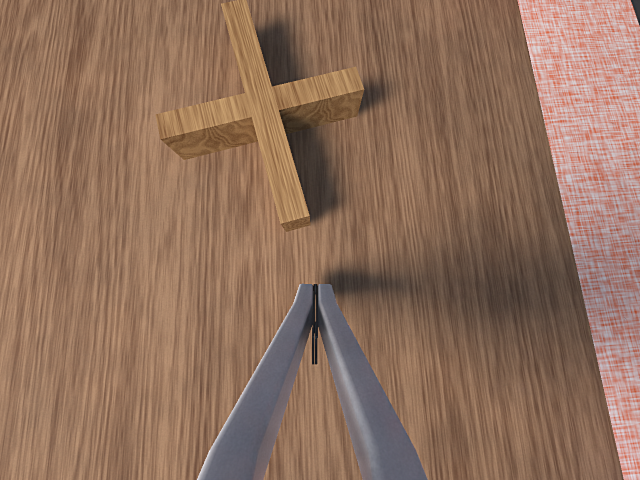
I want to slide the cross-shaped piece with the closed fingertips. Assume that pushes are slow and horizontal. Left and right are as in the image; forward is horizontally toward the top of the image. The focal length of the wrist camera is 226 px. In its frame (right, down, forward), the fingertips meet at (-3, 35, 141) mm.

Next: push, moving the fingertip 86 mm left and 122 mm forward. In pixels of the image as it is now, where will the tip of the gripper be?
(193, 116)

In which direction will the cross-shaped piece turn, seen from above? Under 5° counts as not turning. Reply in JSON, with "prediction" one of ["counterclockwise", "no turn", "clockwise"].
{"prediction": "clockwise"}
